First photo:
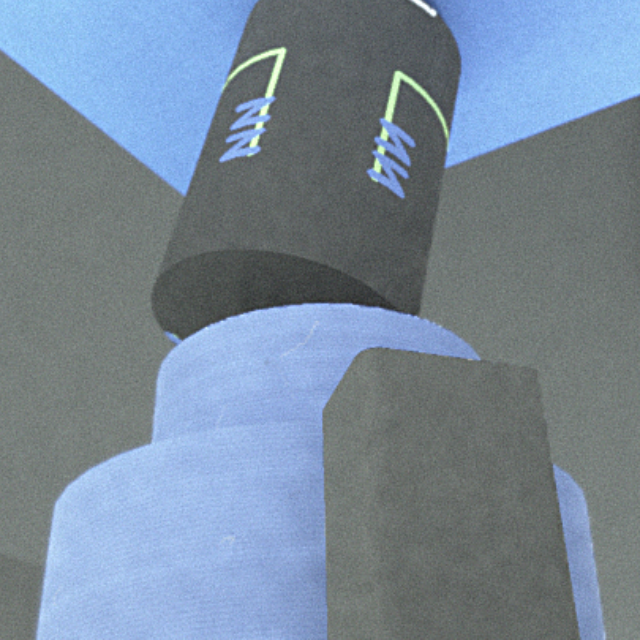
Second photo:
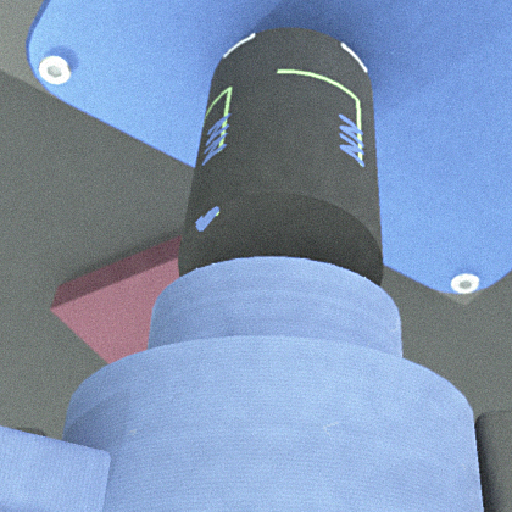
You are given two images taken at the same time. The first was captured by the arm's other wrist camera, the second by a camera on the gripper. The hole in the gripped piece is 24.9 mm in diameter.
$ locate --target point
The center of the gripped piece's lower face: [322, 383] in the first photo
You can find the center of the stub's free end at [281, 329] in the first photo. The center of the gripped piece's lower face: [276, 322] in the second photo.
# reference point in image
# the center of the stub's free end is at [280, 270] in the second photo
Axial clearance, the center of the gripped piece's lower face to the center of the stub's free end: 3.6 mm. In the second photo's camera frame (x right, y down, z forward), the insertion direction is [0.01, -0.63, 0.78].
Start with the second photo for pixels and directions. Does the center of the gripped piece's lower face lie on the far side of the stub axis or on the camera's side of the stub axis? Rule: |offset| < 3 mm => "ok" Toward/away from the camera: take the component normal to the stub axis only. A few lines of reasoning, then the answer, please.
The second photo: leading end at [276, 322], stub at [280, 270]
The first photo: leading end at [322, 383], stub at [281, 329]
Let g be the gap along the axis, d the offset away from the second photo's camera, and s the offset to the right in the second photo
s ≈ -0.1 mm
In the second photo it looks 5.8 mm out along the axis: 0.72 g + 0.69 d = 5.8
In the first photo it looks 4.5 mm across the axis (right is positive): 0.99 d + 0.16 s = 4.5
Solving: g = 3.7 mm, d = 4.6 mm
=> Far side
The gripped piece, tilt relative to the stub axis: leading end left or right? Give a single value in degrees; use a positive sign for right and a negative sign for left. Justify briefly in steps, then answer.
Leading end at [276, 322]
20 mm back along its center line: [269, 503]
If it were straight, that would be at [266, 484]
The difference has a component of 4.1 px right
At about 10.39 px/mm, that's 4.1 / 10.39 = 0.4 mm
Its rear end leans asin(0.4 / 20) = 1° that way, so its leading end points left
=> -1
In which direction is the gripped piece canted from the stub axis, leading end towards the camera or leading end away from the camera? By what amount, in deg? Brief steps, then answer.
If it were straight, the gripped piece would be seen about 49° from end-on
It's seen about 61° from end-on
Its rear end leans 61 - 49 = 12° away from the camera, so its leading end points towards the camera
=> 12° towards
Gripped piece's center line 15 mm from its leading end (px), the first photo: [323, 559]
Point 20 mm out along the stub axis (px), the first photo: [223, 552]
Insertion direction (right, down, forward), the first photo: [0.16, -0.77, 0.62]
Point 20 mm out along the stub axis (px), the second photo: [271, 423]
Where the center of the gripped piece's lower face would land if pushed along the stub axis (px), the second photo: [278, 298]
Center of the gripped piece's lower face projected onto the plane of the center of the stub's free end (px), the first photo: [330, 347]
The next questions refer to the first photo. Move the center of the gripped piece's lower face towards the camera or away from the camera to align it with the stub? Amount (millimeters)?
1.0 mm towards
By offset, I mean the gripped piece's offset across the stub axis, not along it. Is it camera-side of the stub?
No.
